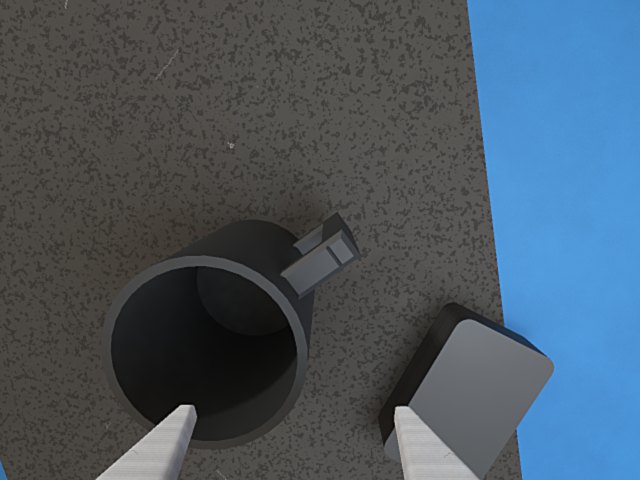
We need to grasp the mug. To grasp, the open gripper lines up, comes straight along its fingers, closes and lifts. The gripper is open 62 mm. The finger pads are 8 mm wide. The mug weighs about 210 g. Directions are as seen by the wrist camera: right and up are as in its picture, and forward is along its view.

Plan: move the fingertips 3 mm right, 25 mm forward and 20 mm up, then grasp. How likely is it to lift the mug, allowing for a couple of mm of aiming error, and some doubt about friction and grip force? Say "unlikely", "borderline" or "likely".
likely

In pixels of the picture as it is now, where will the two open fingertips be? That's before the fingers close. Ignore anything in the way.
(223, 329) and (389, 330)

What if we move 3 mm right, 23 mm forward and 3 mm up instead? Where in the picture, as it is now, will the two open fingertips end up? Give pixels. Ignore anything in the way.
(222, 375) and (390, 376)

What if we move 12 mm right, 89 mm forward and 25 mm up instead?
(269, 292) and (385, 292)
